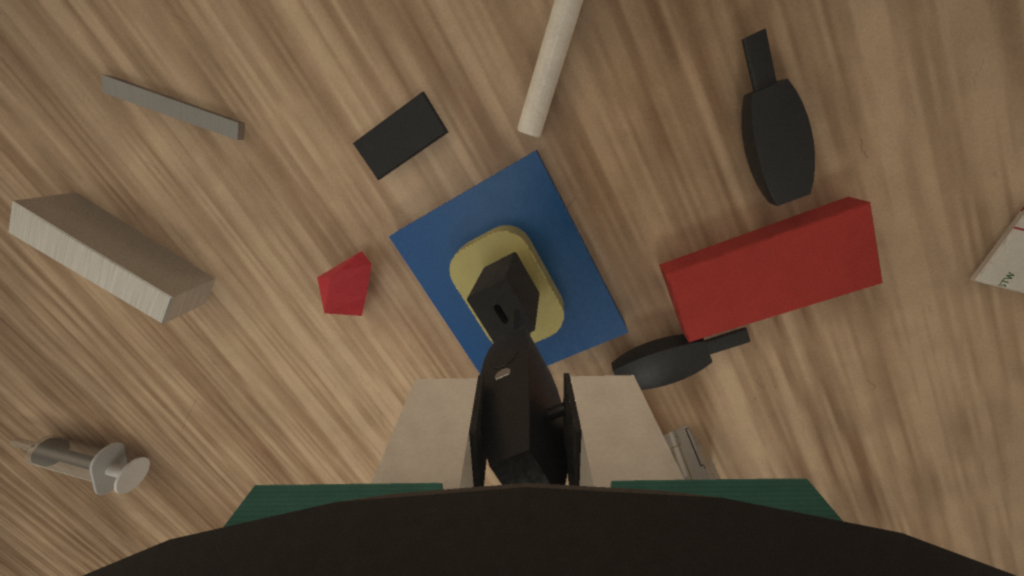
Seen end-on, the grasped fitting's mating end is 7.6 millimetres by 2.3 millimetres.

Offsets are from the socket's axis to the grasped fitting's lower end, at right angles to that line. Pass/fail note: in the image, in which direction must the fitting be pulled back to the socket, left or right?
Left
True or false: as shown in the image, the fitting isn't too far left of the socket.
True
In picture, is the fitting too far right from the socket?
Yes
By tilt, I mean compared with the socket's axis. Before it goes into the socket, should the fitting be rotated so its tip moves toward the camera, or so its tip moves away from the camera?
It should be rotated so its tip moves toward the camera.
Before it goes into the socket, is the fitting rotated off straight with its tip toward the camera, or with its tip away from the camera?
It's rotated with its tip away from the camera.
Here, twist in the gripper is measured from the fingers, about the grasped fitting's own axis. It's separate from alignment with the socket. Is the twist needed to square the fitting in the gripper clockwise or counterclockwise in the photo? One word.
clockwise
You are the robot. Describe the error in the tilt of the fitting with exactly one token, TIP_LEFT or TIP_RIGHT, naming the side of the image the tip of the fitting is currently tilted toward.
TIP_LEFT
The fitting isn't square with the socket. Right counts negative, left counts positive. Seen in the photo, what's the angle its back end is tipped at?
-5°
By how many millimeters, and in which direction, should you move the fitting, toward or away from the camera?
7.7 mm away from the camera
